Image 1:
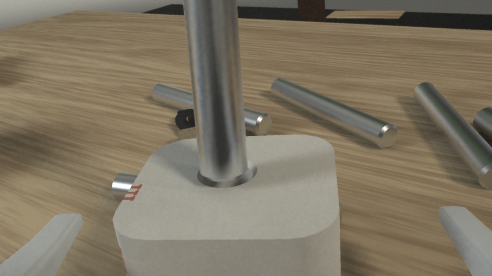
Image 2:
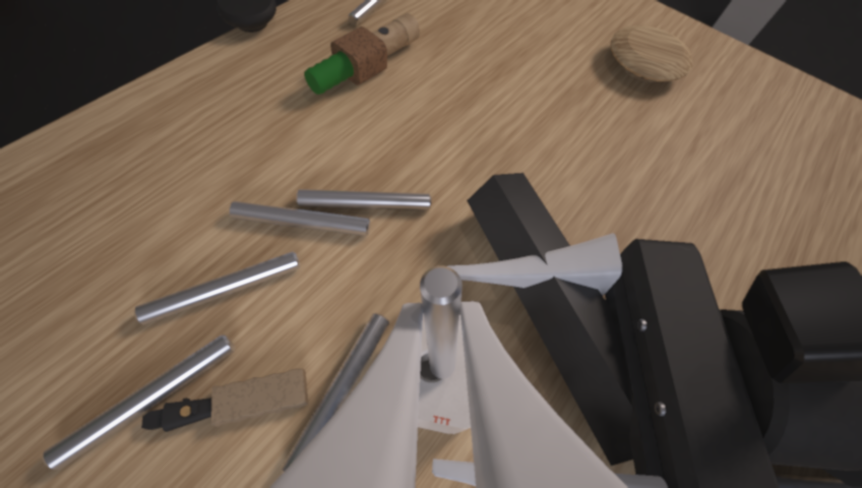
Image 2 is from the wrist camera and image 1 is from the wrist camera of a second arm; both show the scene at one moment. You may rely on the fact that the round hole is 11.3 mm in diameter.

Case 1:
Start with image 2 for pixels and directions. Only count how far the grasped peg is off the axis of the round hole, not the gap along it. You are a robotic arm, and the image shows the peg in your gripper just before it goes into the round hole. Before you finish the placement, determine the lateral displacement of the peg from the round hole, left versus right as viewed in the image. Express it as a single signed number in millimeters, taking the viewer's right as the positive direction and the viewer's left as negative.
+4.4 mm

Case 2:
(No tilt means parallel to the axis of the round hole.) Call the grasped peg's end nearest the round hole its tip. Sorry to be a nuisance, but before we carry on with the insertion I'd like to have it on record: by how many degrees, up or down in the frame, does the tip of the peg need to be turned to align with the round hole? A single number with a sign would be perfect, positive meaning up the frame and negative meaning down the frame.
+2.5°

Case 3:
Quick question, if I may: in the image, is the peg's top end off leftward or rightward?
It is off 6.2° leftward.
